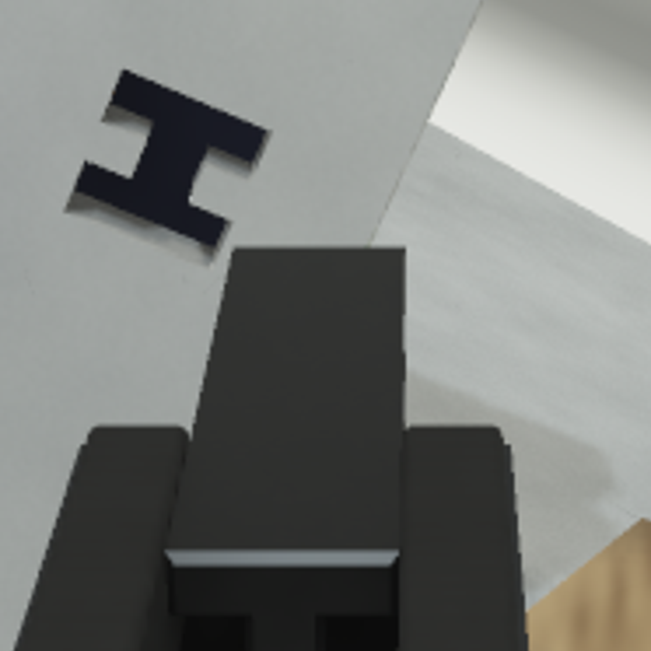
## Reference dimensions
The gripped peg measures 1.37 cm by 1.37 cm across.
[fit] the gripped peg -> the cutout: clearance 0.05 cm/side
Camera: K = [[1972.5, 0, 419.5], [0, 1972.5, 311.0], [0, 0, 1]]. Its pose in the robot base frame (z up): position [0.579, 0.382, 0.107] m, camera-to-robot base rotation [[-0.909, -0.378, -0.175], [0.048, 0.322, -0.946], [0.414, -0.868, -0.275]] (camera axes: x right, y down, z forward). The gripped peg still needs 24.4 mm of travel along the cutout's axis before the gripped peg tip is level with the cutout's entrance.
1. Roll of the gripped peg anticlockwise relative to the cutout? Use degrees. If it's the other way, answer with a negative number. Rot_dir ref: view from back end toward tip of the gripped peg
25
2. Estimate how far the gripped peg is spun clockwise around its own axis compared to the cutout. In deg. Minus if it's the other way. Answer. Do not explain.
-25
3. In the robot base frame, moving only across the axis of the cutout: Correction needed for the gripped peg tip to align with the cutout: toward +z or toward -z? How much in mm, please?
0 mm
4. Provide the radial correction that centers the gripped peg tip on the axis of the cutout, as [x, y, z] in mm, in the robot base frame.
[15.3, 0.0, 0.0]
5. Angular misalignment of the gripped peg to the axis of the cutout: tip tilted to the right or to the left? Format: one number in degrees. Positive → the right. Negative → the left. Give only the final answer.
2
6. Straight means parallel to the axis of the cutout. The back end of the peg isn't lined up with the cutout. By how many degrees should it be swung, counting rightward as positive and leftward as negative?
+2°
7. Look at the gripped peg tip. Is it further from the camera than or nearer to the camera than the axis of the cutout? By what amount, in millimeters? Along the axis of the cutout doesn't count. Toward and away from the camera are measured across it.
4 mm further
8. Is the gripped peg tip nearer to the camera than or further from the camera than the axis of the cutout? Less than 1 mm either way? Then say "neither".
Further
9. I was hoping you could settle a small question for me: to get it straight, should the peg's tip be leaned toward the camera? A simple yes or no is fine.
No
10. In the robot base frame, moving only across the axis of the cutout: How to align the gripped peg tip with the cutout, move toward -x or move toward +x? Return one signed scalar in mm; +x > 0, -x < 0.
15
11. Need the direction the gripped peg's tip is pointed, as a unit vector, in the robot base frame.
[0.00, -0.99, 0.11]
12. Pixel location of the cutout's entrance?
(167, 172)
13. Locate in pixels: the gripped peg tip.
(321, 322)
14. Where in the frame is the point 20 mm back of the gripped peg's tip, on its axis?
(308, 440)
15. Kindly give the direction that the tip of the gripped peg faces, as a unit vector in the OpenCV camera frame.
[0.00, -0.42, 0.91]
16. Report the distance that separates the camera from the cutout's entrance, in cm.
18.2 cm
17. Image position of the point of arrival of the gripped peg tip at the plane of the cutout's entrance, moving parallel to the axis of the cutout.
(320, 236)
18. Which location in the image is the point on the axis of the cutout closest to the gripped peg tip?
(145, 250)
